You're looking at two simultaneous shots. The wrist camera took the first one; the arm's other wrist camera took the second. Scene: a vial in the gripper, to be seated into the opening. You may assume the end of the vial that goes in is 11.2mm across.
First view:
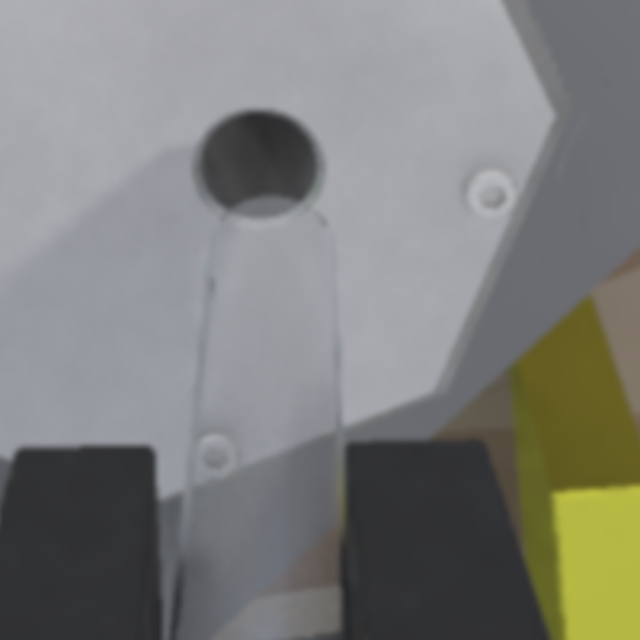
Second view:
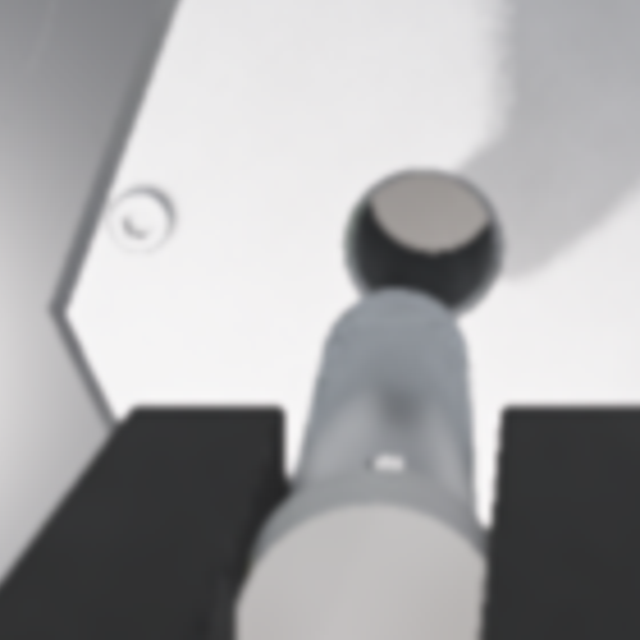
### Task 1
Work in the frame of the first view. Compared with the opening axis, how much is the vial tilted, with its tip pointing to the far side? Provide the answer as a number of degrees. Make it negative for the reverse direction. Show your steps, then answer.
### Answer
Tip at (272, 248)
30 mm back along its center line: (265, 472)
If it were straight, that would be at (276, 460)
The difference has a component of 11.5 px to the far side
At about 12.28 px/mm, that's 11.5 / 12.28 = 0.9 mm
Its back end leans asin(0.9 / 30) = 2° that way, so its tip points to the near side
Answer: -2
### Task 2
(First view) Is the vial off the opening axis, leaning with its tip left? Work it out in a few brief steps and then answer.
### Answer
Tip at (272, 248)
30 mm back along its center line: (265, 472)
If it were straight, that would be at (276, 460)
The difference has a component of 11.4 px left
At about 14.17 px/mm, that's 11.4 / 14.17 = 0.8 mm
Its back end leans asin(0.8 / 30) = 2° that way, so its tip points right
Answer: no
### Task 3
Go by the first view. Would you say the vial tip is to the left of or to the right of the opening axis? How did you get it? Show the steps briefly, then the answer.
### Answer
Tip at (272, 248), opening at (258, 169)
Gap along the axis ≈ 22.7 mm
Pushed straight in, it lands at (270, 133)
Its miss has a component of 12.3 px right
Scale that way ≈ 10.07 px/mm
Offset = 12.3 / 10.07 = 1.2 mm
Answer: right
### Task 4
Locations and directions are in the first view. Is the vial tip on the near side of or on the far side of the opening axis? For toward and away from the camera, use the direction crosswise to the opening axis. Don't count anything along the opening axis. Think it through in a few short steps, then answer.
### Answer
Tip at (272, 248), opening at (258, 169)
Gap along the axis ≈ 22.7 mm
Pushed straight in, it lands at (270, 133)
Its miss has a component of 35.9 px to the near side
Scale that way ≈ 9.2 px/mm
Offset = 35.9 / 9.2 = 3.9 mm
Answer: near side
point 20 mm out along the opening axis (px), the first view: (259, 272)
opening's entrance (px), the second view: (423, 247)
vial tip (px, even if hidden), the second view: (395, 363)
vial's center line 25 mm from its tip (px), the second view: (388, 449)
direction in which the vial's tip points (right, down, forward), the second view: [-0.05, -0.12, 0.99]
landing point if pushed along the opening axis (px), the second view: (408, 294)
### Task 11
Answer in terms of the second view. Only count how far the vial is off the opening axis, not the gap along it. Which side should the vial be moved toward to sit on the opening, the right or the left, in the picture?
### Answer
right
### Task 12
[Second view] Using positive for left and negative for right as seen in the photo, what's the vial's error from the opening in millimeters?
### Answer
+1.3 mm
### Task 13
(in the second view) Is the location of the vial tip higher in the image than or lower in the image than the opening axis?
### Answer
lower
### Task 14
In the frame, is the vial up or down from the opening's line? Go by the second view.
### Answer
It's down from the line in the frame.
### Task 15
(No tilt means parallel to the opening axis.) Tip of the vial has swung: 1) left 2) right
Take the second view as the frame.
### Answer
1
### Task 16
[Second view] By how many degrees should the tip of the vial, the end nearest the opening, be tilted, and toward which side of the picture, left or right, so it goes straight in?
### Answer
2° to the right
